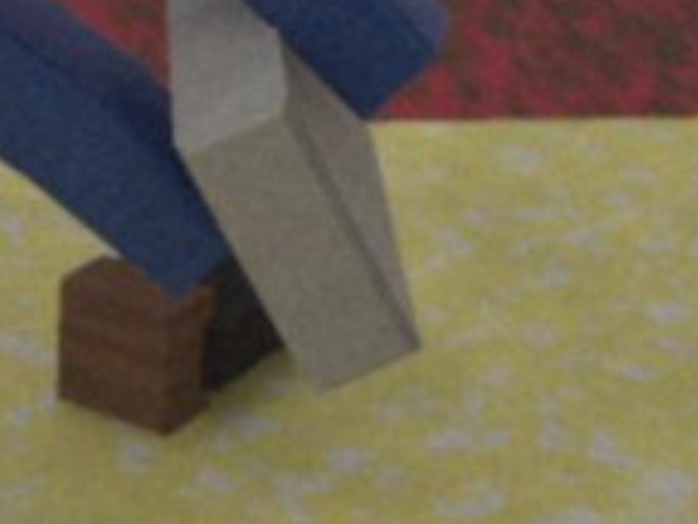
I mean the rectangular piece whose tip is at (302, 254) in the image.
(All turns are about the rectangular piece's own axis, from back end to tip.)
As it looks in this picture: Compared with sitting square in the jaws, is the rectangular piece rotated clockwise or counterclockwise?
Clockwise
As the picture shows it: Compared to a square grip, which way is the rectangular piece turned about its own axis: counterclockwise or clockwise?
Clockwise
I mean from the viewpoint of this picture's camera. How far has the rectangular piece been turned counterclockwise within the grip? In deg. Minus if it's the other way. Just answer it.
-21
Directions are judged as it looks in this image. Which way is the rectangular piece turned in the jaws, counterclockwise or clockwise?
Clockwise
